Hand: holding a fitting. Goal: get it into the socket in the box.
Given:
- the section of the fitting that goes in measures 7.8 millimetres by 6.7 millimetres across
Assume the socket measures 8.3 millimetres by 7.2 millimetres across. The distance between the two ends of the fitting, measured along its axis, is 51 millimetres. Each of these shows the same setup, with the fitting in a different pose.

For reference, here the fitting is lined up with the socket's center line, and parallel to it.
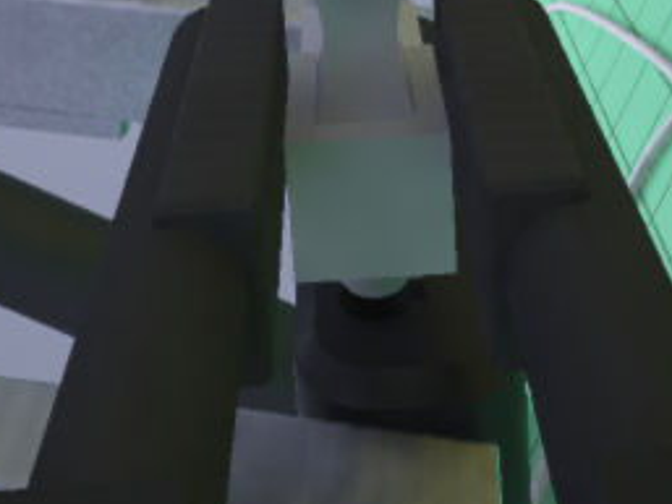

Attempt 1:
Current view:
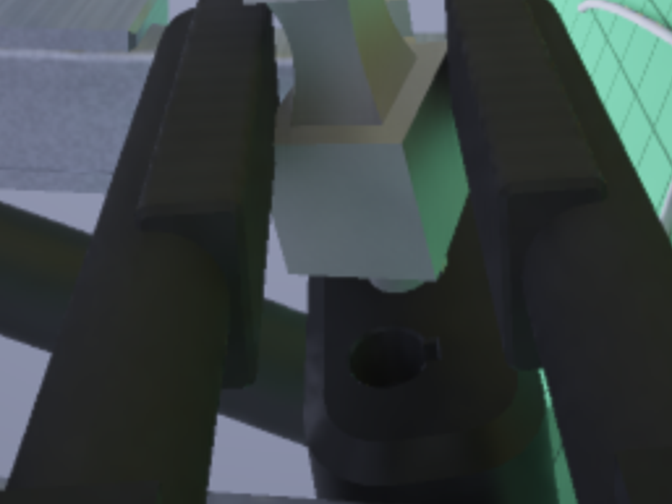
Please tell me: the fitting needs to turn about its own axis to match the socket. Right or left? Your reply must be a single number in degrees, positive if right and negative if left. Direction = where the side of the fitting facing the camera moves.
21

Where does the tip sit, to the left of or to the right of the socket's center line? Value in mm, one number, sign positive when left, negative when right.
-2.6

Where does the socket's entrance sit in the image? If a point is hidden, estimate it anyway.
(387, 355)

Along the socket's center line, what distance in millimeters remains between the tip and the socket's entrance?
4.9 mm

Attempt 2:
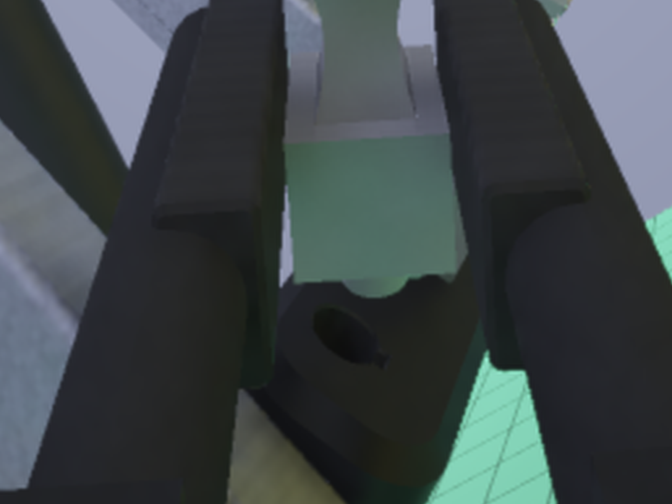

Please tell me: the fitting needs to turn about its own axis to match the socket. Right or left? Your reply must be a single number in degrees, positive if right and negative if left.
-21

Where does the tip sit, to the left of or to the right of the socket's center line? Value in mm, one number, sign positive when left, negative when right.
0.1

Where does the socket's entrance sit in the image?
(345, 333)

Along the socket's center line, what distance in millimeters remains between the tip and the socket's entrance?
8.0 mm

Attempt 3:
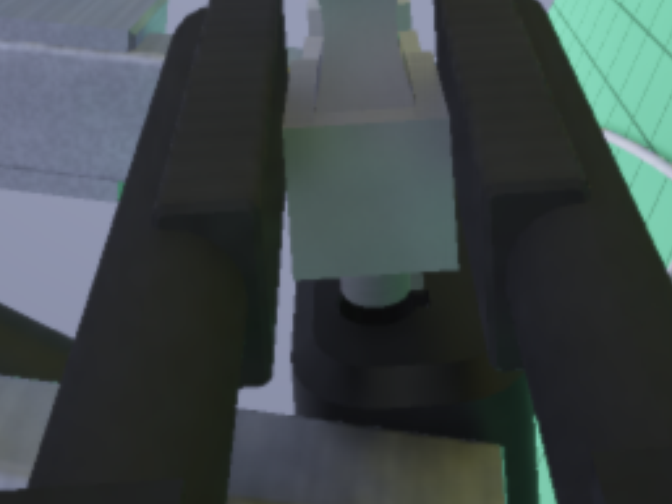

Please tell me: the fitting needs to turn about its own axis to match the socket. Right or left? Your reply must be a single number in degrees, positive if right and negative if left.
0

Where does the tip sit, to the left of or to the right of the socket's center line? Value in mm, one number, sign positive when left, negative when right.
0.0

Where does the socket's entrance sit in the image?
(377, 301)

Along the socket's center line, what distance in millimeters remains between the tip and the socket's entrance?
1.3 mm

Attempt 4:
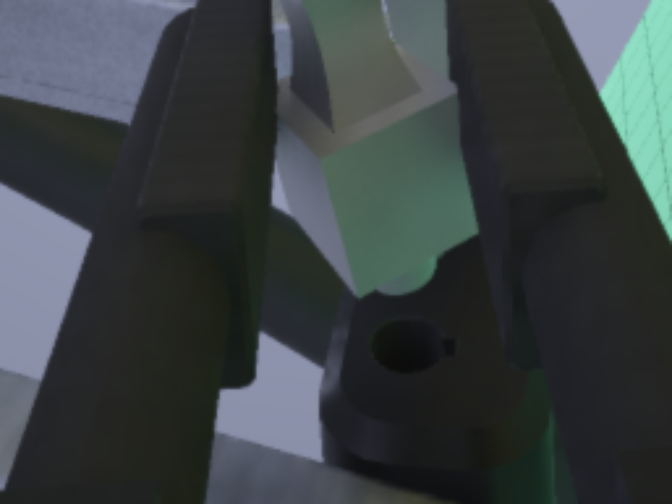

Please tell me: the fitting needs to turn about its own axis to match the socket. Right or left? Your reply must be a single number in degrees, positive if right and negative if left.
-34

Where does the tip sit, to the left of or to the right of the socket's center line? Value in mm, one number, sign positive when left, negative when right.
0.1

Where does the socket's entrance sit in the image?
(407, 342)

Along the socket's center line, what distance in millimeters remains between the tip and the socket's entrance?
7.8 mm

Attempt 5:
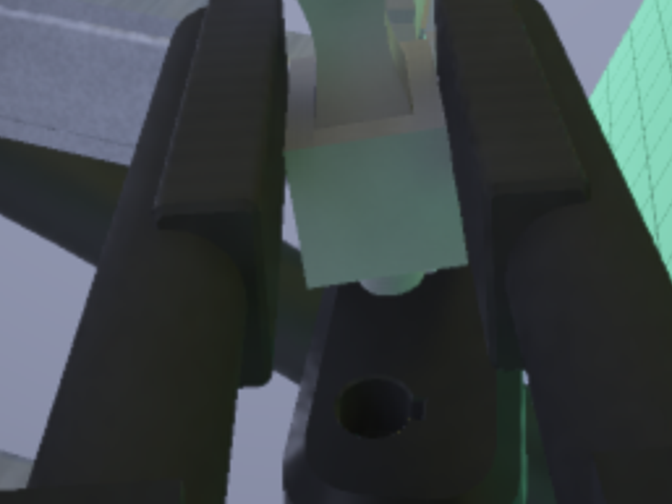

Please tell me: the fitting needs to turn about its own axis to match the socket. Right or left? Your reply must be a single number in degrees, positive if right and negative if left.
-9

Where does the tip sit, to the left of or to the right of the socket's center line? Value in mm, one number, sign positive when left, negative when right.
-2.5

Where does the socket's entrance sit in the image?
(374, 405)

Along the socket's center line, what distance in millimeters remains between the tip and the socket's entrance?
11.0 mm

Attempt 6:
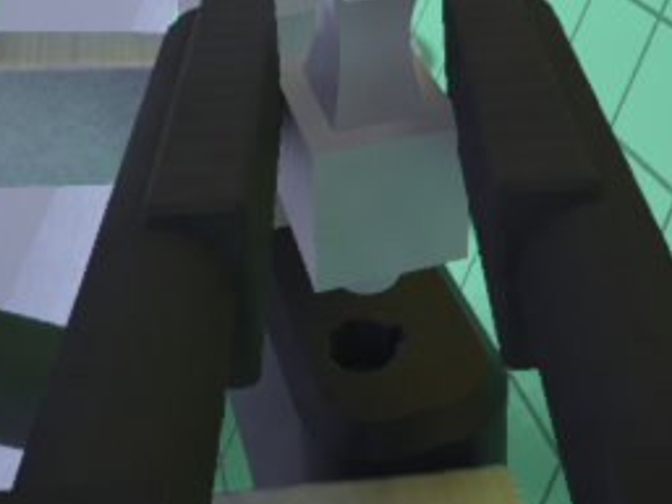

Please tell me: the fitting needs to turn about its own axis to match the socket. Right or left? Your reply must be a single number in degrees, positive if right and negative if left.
2

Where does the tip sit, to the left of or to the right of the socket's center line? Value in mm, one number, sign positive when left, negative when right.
-0.6

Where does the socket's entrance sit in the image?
(361, 342)

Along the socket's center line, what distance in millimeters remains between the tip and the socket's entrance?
10.7 mm

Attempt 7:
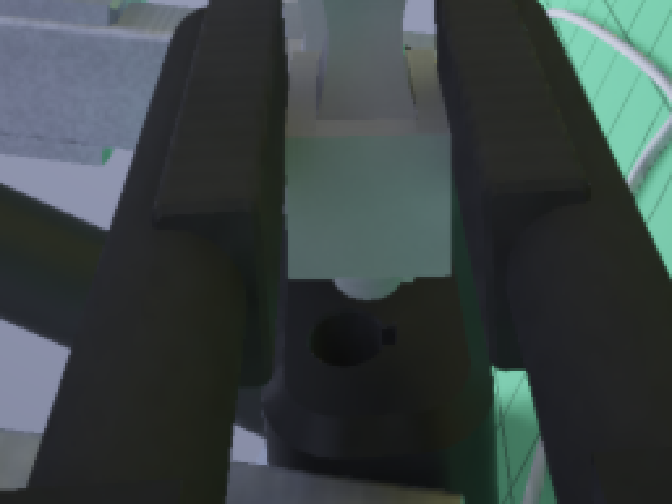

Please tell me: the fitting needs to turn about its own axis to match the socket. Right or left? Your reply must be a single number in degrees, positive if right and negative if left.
0

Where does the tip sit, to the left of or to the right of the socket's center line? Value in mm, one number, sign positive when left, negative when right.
-2.4

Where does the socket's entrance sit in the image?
(346, 336)

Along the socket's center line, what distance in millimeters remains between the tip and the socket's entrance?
6.0 mm
